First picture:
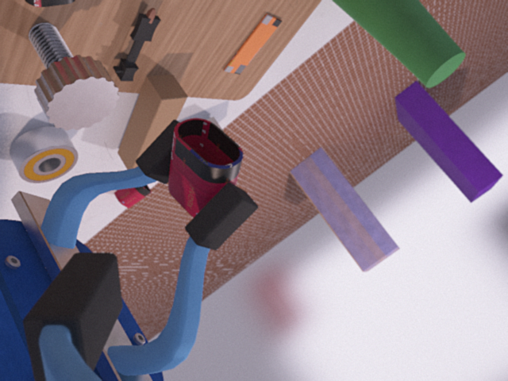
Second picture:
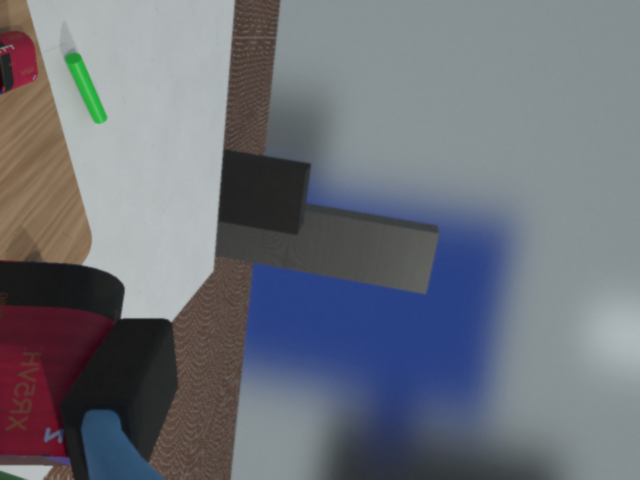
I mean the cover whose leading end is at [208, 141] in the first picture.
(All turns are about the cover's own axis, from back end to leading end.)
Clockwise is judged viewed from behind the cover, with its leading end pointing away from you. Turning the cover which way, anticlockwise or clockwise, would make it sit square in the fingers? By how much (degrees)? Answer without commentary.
anticlockwise, 7°

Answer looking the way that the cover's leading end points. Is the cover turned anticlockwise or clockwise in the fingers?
clockwise

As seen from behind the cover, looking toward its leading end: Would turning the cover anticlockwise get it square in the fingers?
yes
